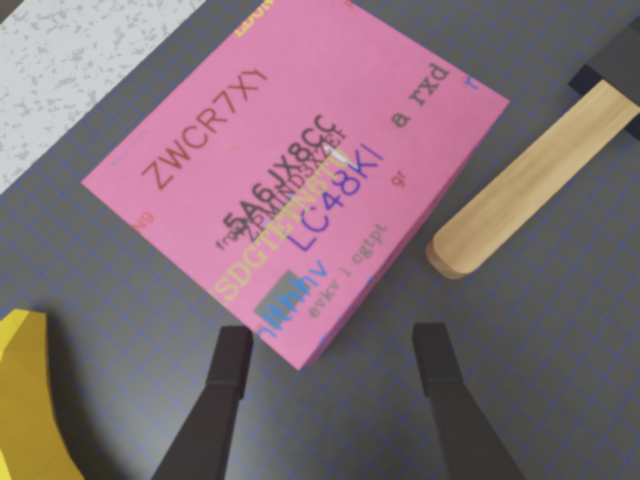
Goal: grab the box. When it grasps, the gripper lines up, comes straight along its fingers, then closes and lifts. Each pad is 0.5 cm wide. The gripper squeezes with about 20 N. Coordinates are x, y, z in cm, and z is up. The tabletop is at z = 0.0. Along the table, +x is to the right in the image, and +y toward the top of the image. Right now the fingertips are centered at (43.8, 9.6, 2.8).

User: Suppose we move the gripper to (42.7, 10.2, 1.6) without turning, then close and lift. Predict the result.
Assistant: It slips out as the fingers close.

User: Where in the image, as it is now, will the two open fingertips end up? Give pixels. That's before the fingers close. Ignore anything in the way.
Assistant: (227, 318) and (371, 316)

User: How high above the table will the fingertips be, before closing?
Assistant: 1.6 cm

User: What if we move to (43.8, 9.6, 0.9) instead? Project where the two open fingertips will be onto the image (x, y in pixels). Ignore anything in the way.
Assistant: (263, 336) and (402, 334)

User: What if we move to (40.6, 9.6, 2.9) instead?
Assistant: (147, 333) and (305, 331)
